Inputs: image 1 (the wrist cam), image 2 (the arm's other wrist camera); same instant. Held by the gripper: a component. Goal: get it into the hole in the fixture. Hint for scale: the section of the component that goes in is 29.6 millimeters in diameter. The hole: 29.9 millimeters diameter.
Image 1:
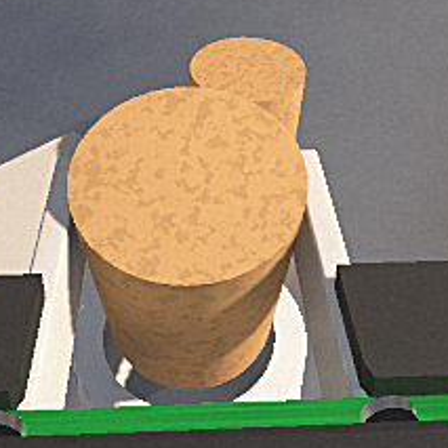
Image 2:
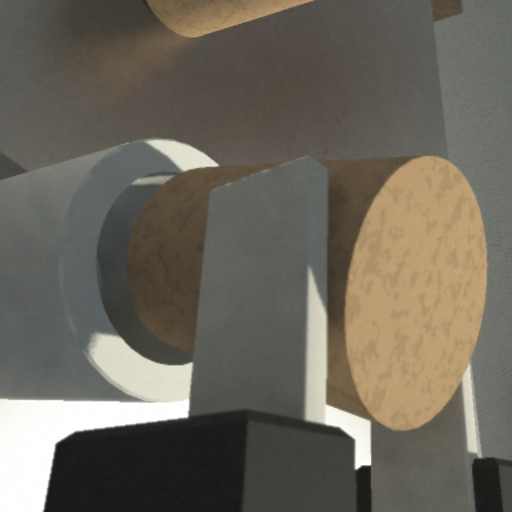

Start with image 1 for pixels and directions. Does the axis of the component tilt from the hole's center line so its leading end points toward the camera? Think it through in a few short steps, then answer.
Leading end at (191, 308)
30 mm back along its center line: (188, 212)
If it were straight, that would be at (190, 178)
The difference has a component of 31.1 px toward the camera
At about 4.87 px/mm, that's 31.1 / 4.87 = 6.4 mm
Its rear end leans asin(6.4 / 30) = 12° that way, so its leading end points away from the camera
So: No
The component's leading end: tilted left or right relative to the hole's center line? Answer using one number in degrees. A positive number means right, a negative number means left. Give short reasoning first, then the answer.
Leading end at (191, 308)
30 mm back along its center line: (188, 212)
If it were straight, that would be at (190, 178)
The difference has a component of 1.9 px left
At about 6.98 px/mm, that's 1.9 / 6.98 = 0.3 mm
Its rear end leans asin(0.3 / 30) = 1° that way, so its leading end points right
So: 1
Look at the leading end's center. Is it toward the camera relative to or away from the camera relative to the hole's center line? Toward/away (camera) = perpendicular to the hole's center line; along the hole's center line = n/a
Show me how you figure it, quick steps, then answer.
Image 1: leading end at (191, 308), hole at (189, 331)
Image 2: leading end at (206, 257), hole at (179, 266)
Let g be the gap along the axis, d the offset away from image 1's camera, and s the offset to the right in image 1
s ≈ 0.4 mm
In image 1 it looks 3.8 mm out along the axis: 0.59 g + 0.81 d = 3.8
In image 2 it looks -0.8 mm across the axis (down is positive): -0.91 d + 0.4 s = -0.8
Solving: g = 5.0 mm, d = 1.1 mm
So: Away
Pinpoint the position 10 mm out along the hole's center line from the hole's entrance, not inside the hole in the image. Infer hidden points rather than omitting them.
(188, 294)
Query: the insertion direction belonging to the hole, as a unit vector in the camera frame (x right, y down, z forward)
[-0.01, 0.80, 0.60]
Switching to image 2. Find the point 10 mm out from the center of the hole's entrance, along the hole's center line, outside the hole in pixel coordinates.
(227, 260)
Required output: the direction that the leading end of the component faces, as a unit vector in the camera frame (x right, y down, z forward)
[-0.80, -0.05, 0.60]
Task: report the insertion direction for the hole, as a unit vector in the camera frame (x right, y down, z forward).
[-0.84, 0.14, 0.52]
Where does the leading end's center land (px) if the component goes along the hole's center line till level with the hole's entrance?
(182, 261)
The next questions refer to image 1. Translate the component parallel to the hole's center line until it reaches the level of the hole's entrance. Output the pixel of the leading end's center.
(191, 326)
